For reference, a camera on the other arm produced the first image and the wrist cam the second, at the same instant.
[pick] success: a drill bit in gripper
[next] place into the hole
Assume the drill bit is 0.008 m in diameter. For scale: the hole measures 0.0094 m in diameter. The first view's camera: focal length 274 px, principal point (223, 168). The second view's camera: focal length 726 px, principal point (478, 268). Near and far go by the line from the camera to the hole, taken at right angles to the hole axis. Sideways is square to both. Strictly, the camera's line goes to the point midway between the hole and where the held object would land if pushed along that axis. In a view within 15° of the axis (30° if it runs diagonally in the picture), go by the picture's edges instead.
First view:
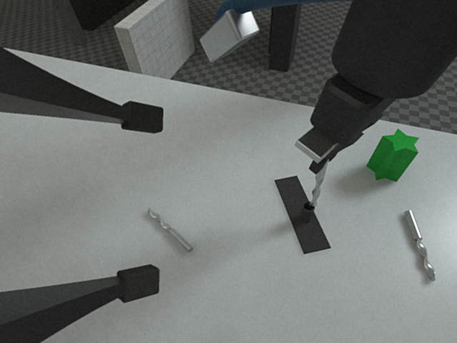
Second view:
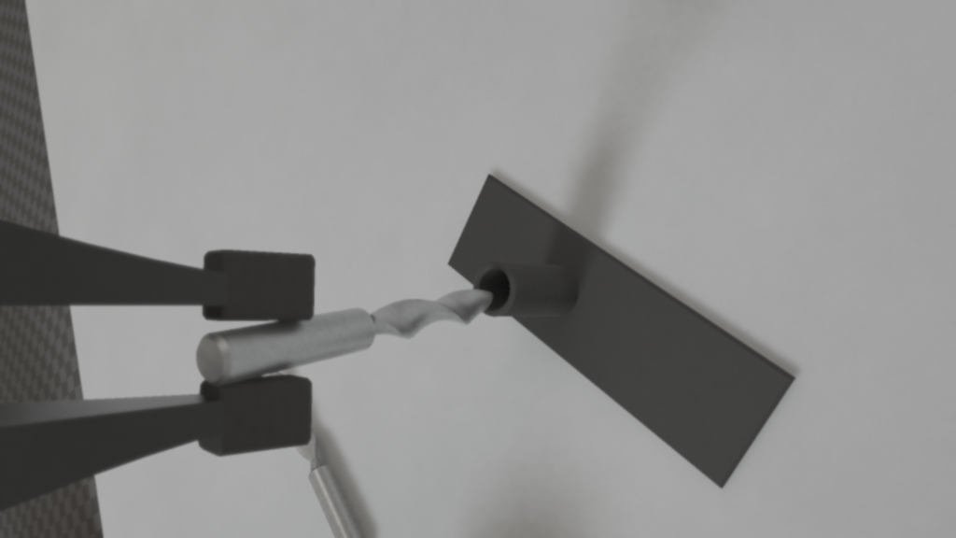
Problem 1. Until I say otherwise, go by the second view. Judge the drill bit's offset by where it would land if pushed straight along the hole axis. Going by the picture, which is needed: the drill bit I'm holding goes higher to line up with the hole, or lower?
higher
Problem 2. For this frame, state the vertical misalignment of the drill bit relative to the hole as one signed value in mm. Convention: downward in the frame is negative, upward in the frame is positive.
-3.6 mm
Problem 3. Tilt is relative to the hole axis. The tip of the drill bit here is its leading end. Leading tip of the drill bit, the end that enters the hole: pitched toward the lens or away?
Away
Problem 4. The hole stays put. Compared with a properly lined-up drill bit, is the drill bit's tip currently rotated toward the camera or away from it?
The tip is rotated 7.3° away from the camera.
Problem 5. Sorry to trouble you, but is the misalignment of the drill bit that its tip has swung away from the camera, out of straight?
Yes
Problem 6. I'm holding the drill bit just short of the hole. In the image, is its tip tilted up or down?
Up
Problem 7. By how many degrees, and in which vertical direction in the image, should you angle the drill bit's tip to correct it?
6.6° down
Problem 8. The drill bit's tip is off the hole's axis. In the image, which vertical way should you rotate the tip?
Down
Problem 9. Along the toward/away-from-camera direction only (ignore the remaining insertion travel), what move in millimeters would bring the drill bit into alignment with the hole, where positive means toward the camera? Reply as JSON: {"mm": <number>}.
{"mm": 2.4}
